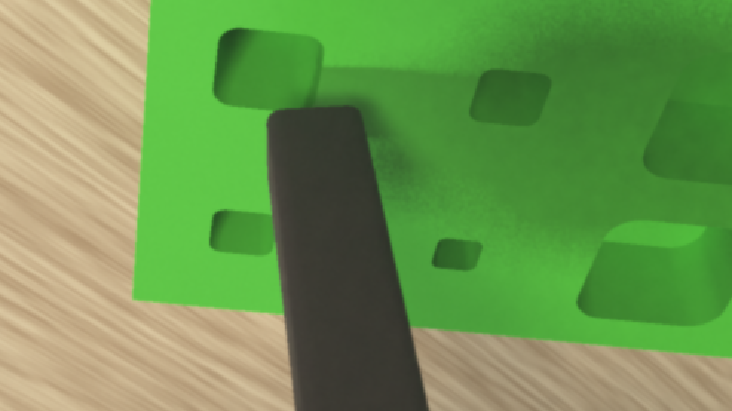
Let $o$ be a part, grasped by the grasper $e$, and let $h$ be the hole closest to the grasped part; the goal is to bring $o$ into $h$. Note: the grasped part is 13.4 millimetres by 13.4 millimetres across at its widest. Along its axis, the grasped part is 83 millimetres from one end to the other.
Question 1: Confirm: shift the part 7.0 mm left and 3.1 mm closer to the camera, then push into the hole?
Not yet. Swing the part's back end 6° left and 10° farther from the camera, pivoting on its tip. Twist it 7° clockwise, as seen from its back end. Then make that move, and slide it straight in.
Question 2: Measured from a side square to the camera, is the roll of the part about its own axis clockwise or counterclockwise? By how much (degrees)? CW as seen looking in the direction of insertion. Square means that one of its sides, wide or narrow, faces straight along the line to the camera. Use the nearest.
8° clockwise
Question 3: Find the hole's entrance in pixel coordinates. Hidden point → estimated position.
[267, 71]
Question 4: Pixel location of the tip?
[314, 147]
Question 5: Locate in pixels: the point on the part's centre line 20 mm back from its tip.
[329, 236]
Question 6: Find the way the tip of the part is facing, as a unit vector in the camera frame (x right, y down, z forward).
[-0.08, -0.61, 0.79]
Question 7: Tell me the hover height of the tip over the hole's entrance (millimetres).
12.1
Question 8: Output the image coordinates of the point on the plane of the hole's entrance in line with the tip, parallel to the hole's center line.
[315, 88]
